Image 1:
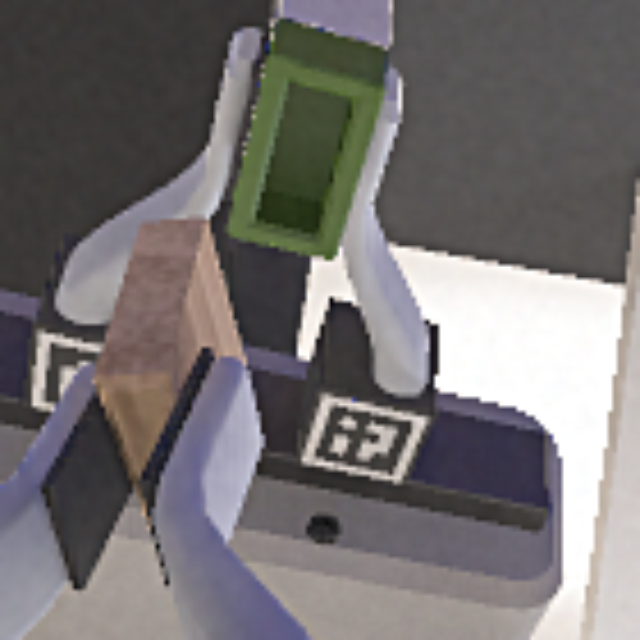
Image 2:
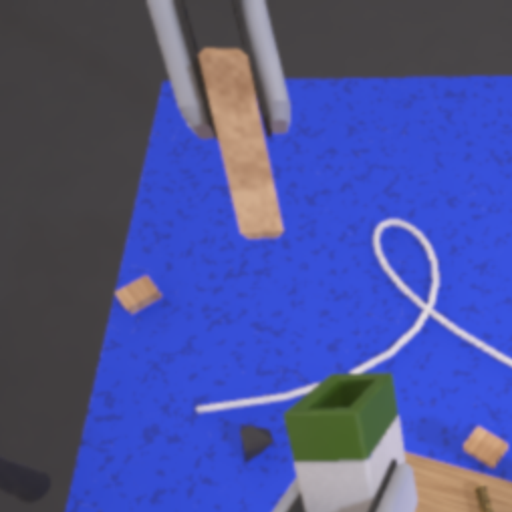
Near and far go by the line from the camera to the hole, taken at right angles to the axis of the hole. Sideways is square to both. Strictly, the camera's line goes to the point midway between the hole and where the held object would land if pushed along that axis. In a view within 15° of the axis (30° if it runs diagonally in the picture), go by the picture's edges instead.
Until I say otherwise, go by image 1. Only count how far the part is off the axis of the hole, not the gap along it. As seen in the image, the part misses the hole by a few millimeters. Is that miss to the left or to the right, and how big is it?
To the left, 8.0 mm
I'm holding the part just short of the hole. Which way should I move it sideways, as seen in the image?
Right.
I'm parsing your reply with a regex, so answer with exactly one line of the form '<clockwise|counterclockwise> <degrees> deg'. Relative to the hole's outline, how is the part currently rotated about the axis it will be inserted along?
counterclockwise 23 deg
